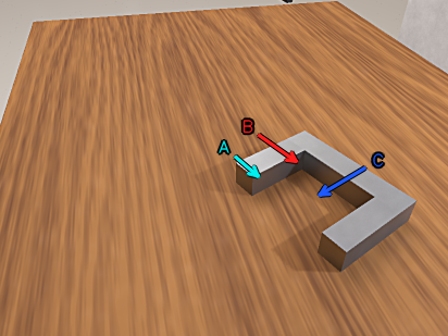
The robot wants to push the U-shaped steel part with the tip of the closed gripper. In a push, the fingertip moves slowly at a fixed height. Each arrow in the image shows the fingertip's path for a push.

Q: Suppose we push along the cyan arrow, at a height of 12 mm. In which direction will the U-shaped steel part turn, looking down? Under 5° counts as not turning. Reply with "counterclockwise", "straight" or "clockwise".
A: counterclockwise
